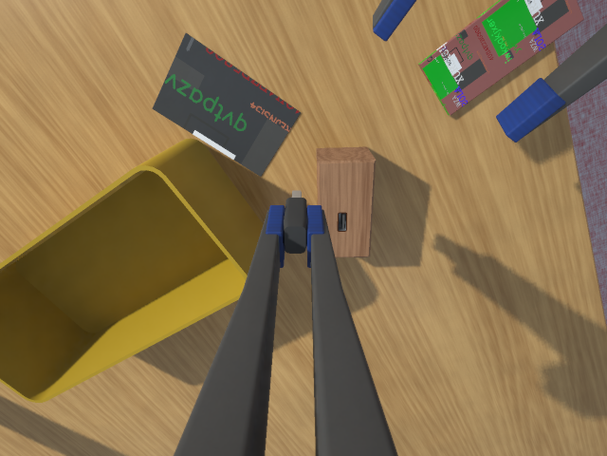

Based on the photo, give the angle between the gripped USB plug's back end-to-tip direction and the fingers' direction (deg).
7
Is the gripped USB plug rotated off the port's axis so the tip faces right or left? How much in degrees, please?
1° left
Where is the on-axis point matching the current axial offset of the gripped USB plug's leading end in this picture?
(348, 254)
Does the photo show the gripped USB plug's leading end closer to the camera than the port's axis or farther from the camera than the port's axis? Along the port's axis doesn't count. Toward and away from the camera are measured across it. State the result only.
Closer
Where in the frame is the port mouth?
(342, 222)
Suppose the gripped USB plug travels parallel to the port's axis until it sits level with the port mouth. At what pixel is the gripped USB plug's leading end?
(299, 177)
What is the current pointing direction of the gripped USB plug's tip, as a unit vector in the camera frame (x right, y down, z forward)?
[0.00, -0.44, 0.90]
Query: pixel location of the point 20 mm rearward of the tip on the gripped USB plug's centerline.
(296, 217)
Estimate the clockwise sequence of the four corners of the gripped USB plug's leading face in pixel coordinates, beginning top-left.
(292, 190), (301, 190), (301, 212), (292, 212)
